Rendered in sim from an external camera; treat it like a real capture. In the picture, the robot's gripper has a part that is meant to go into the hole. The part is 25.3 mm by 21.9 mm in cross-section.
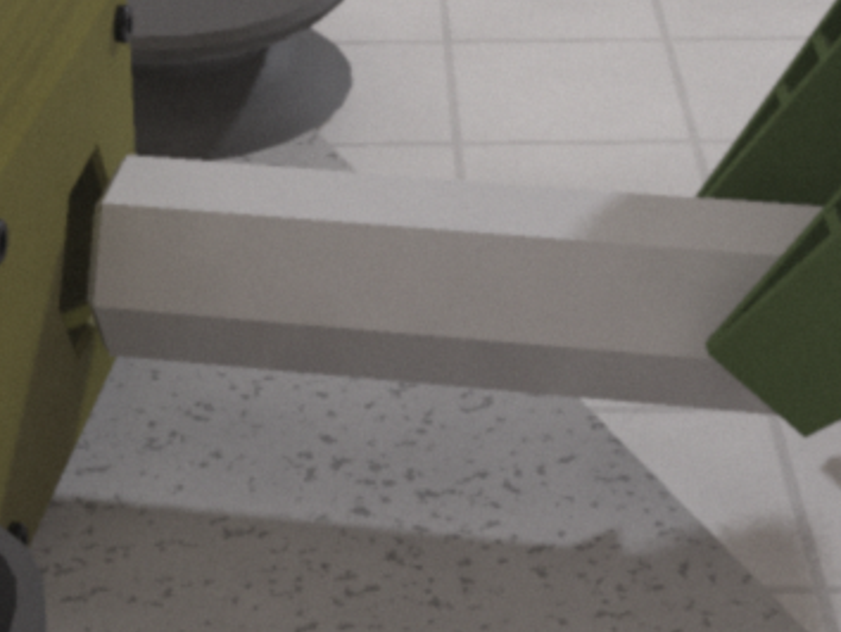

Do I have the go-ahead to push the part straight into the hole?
Yes. It's lined up and straight, so guide it straight in.

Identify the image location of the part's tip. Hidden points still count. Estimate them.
(109, 254)

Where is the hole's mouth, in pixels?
(87, 252)

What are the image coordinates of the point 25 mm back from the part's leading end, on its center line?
(301, 269)

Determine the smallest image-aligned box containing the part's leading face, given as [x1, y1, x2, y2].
[87, 170, 130, 338]

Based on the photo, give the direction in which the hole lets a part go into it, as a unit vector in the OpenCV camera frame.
[-0.98, -0.05, 0.19]

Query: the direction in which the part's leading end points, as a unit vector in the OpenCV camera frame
[-0.98, -0.05, 0.19]

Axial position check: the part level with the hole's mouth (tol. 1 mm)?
no

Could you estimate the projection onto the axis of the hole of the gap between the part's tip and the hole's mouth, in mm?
3 mm

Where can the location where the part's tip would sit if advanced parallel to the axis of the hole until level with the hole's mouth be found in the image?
(87, 252)
